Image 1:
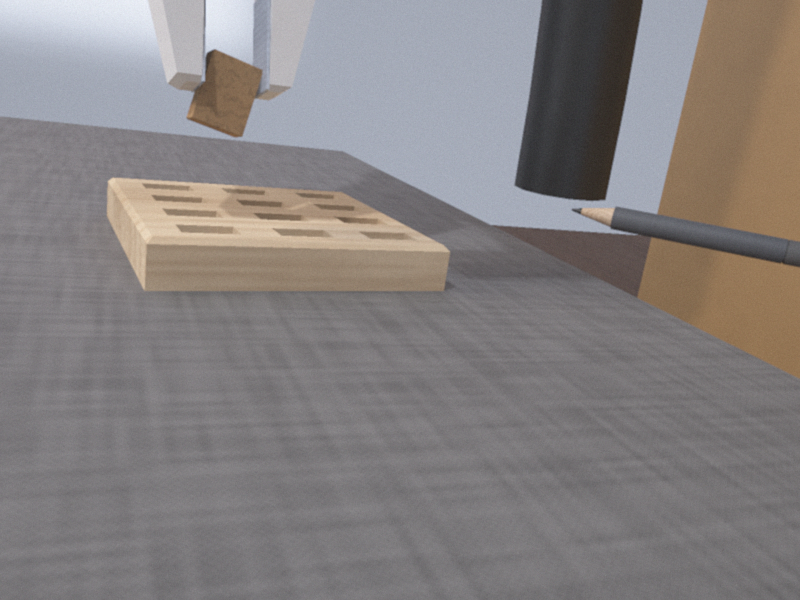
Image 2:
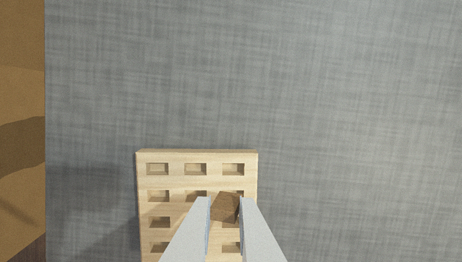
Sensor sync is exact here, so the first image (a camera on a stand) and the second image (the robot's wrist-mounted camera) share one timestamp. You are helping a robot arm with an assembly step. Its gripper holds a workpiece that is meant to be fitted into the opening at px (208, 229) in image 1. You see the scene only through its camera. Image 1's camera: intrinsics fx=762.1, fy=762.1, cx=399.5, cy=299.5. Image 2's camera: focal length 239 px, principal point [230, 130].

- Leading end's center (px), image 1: [214, 128]
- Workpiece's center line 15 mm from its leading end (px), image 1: [229, 81]
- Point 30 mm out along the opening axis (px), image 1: [215, 129]
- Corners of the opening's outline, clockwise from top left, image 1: [174, 224], [233, 226], [241, 234], [181, 232]
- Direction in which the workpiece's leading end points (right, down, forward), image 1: [-0.31, 0.95, 0.03]
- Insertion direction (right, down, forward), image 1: [-0.14, 0.95, 0.28]
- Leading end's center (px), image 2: [231, 197]
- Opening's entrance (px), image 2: [233, 169]
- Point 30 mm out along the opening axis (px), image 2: [234, 183]
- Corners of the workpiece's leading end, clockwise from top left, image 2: [219, 190], [242, 193], [242, 204], [220, 201]
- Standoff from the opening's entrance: 29.2 mm
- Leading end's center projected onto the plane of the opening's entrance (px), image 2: [230, 182]
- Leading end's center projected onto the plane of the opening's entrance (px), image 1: [207, 221]
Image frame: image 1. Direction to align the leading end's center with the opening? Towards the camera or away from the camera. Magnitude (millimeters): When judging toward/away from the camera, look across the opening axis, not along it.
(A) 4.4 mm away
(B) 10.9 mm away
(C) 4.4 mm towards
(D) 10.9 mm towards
D
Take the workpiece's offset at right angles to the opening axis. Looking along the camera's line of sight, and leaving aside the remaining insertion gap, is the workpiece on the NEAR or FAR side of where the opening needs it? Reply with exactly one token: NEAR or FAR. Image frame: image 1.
FAR
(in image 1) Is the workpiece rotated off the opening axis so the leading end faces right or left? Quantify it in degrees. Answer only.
13° left
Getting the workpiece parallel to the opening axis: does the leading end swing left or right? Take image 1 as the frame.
Right
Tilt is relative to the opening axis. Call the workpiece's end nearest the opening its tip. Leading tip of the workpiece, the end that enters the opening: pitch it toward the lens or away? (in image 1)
Away
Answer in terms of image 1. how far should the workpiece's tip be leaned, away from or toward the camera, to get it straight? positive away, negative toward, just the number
+11°
